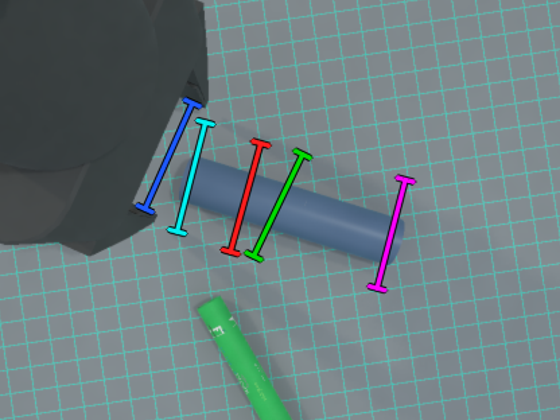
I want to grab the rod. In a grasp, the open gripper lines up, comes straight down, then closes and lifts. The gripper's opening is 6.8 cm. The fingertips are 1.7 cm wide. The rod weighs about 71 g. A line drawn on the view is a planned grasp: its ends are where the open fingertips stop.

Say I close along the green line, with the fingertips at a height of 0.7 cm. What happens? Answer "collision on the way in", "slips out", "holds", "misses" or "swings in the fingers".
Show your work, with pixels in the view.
Open fingertips: (253, 256) and (302, 154)
Way in: clear.
The fingers overlap it by 2.1 cm from their tips.
Width at the pads: 3.0 cm
Once gripped, the pads press on it about 5° from head-on.
Weight: about 71 g
Center of mass: (290, 210), 0.8 cm horizontally from the middle of where it's gripped
The pads can hold that.
Answer: holds
